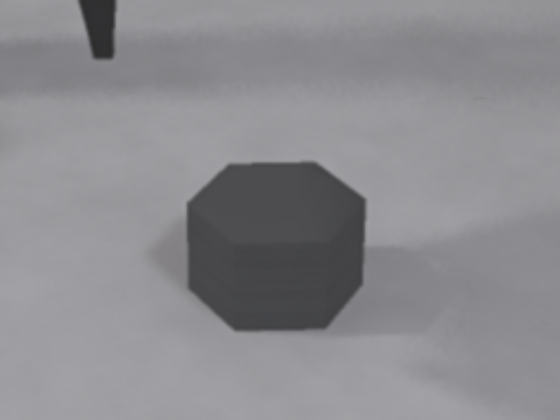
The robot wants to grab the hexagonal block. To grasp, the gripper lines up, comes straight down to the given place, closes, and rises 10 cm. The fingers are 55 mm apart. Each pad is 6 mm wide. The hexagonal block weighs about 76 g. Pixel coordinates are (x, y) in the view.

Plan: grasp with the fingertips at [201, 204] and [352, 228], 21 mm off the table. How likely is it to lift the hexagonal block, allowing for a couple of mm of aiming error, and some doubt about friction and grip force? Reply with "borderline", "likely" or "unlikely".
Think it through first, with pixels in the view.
Way in: a finger hits the hexagonal block at [353, 197].
Answer: unlikely
